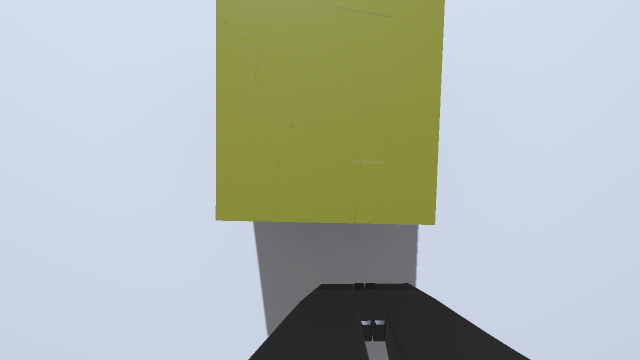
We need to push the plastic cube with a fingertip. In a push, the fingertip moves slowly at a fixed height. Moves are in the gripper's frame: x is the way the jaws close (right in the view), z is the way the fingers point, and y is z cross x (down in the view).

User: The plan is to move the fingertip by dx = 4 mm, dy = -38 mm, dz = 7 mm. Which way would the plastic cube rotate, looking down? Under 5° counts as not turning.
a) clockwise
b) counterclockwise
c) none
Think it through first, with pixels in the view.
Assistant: The push goes from (364, 291) to (381, 110).
In the view, it goes mostly up.
The center of mass is at (325, 118).
The push's line passes right of the center of mass.
Pushing up, right of the center of mass, turns it counterclockwise.
Answer: b

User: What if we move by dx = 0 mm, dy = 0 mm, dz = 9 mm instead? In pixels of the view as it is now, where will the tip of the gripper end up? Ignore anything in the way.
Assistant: (360, 272)

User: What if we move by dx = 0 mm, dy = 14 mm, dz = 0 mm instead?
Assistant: (363, 348)
